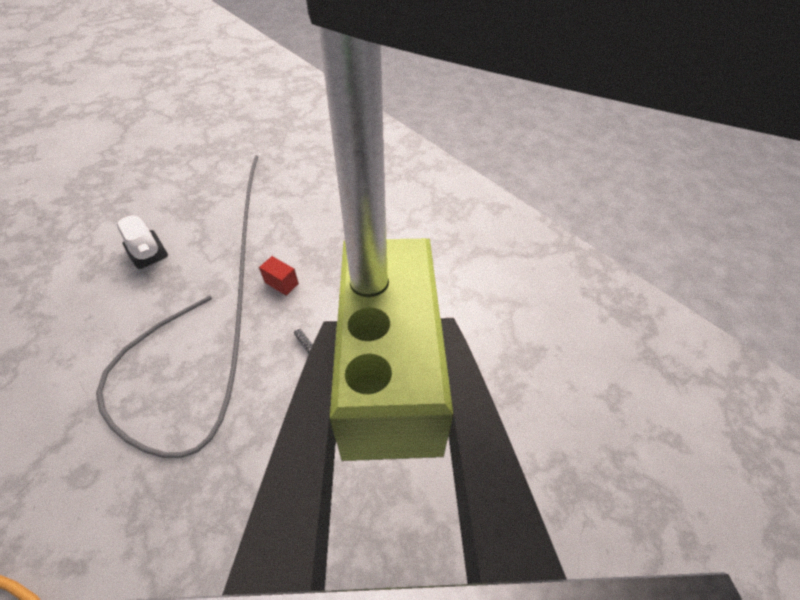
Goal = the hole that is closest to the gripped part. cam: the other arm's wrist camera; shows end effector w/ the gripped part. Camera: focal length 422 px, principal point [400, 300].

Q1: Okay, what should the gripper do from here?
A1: It's lined up and straight, so push it straight in.
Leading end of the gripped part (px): [369, 279]
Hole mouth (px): [369, 282]
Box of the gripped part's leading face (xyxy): [350, 266, 387, 293]
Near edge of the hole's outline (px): [370, 297]
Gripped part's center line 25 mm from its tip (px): [364, 222]
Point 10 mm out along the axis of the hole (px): [367, 261]
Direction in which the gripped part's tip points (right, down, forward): [0.00, 0.66, 0.75]
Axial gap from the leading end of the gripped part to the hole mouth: 1.3 mm
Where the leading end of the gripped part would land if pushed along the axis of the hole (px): [369, 282]
